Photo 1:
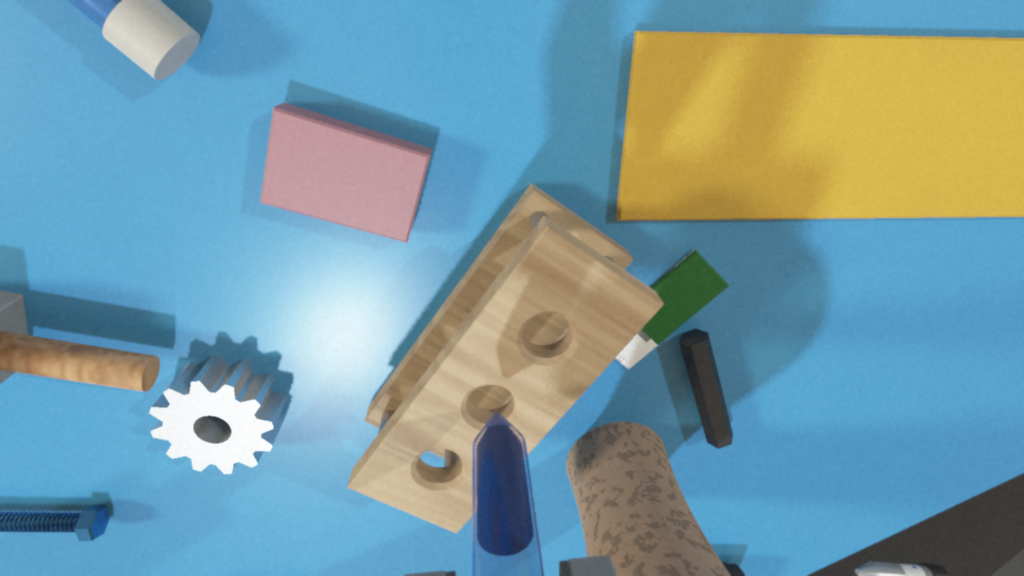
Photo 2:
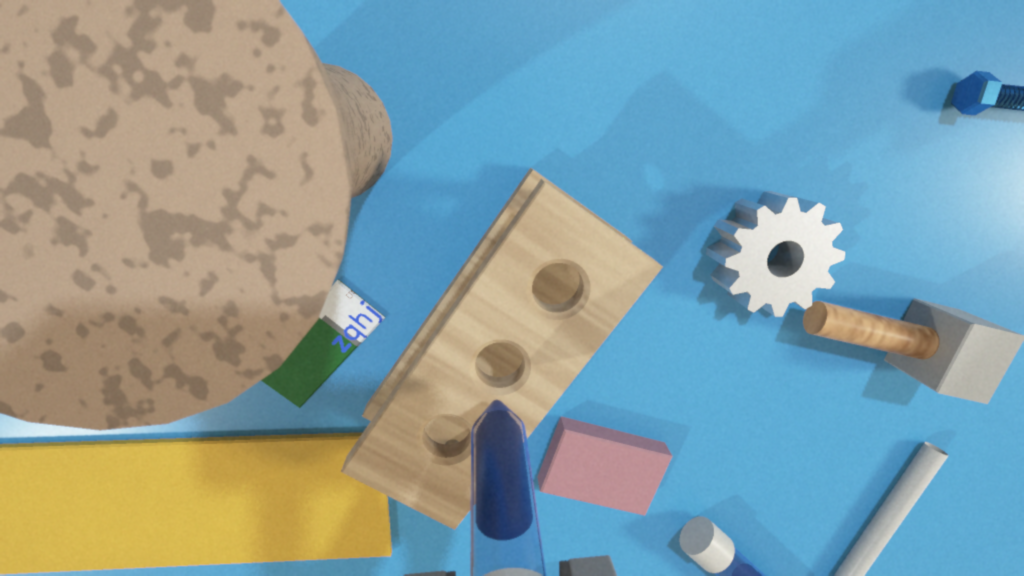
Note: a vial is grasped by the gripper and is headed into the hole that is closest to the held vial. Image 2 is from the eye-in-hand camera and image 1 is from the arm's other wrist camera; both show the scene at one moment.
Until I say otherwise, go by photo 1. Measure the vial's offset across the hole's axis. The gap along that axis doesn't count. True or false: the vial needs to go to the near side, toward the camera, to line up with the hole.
False
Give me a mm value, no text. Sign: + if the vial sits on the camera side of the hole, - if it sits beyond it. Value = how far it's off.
4.3
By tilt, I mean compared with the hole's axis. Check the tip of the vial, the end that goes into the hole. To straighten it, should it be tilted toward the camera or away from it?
Toward the camera
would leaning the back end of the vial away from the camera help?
yes
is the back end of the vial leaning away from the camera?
no
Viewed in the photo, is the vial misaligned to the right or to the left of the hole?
Right
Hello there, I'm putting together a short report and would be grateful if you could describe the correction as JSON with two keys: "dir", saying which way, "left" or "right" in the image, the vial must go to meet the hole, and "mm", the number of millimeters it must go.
{"dir": "left", "mm": 1.4}
